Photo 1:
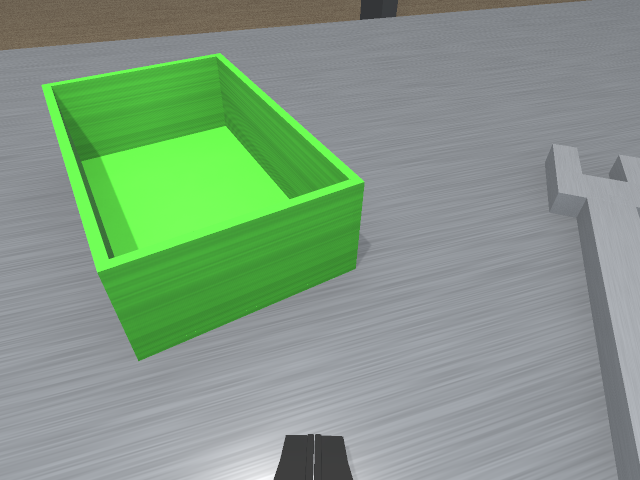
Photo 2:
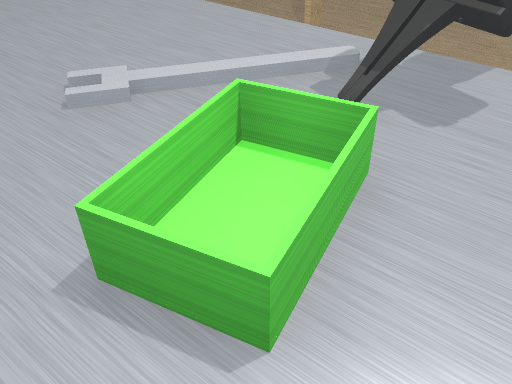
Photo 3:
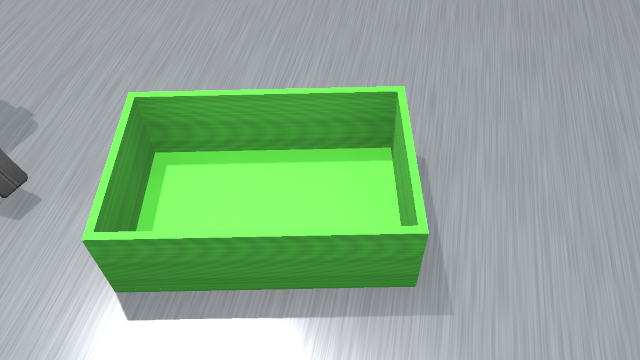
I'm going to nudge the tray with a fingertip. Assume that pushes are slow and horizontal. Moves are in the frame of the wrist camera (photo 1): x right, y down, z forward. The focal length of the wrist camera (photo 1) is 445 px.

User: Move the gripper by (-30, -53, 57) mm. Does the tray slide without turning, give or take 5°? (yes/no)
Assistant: yes
